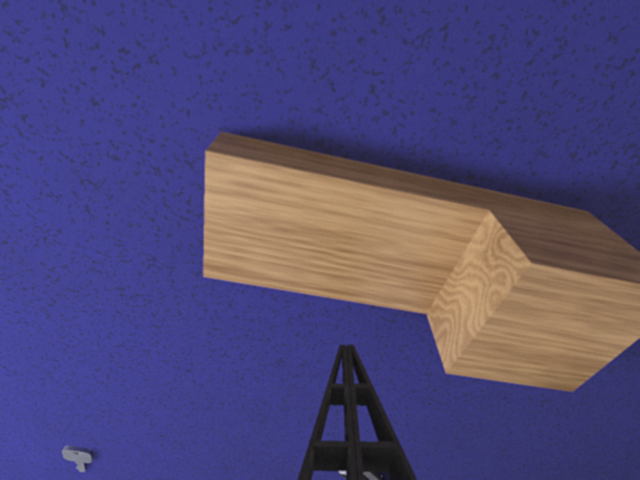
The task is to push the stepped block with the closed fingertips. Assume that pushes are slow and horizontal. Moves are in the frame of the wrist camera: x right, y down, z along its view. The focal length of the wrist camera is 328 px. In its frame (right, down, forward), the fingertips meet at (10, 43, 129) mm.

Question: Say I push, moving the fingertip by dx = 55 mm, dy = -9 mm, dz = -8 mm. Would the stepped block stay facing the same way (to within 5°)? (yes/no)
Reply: no

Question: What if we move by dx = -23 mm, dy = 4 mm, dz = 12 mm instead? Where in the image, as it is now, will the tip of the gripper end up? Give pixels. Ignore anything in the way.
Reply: (291, 349)

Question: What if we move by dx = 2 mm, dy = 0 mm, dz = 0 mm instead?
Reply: (352, 349)

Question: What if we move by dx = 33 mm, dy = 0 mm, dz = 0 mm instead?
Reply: (430, 349)
